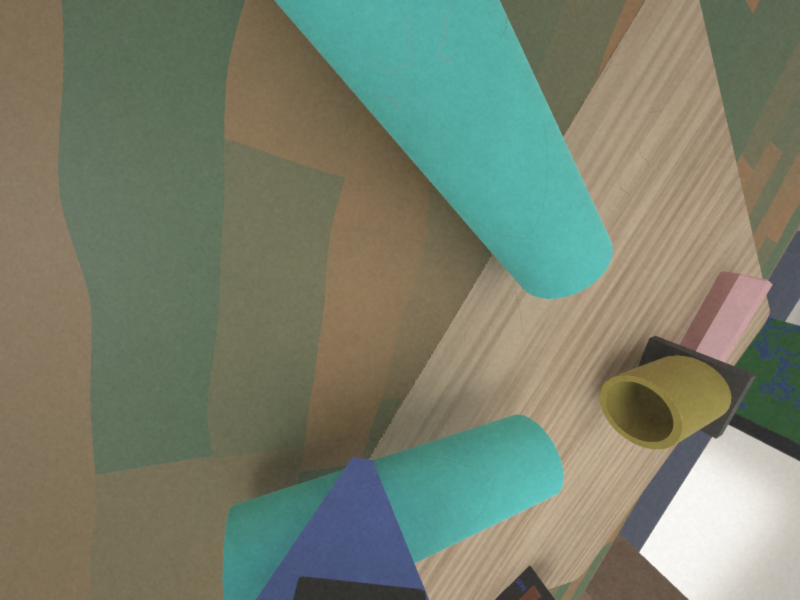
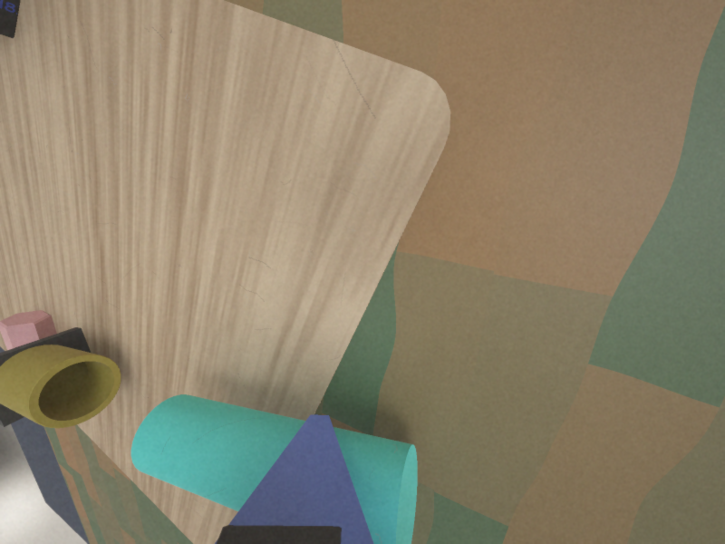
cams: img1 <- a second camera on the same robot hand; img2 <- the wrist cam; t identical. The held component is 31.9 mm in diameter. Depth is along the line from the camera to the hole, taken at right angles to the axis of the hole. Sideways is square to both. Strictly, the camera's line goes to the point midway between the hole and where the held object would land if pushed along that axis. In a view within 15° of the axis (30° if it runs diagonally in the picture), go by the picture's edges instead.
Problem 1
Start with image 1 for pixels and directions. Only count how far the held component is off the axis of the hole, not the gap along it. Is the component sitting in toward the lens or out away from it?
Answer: in
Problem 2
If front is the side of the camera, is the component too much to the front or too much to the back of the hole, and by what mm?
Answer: Too much to the front, 4.9 mm.
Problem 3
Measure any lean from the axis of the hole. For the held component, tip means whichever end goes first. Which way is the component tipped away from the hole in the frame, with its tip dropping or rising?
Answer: dropping
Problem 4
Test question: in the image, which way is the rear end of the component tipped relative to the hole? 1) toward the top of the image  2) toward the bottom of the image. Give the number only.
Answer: 1
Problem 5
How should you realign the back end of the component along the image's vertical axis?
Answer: Tilt it down
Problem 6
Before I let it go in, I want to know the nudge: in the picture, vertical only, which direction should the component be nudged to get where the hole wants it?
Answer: Down
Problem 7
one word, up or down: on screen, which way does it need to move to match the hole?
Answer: down
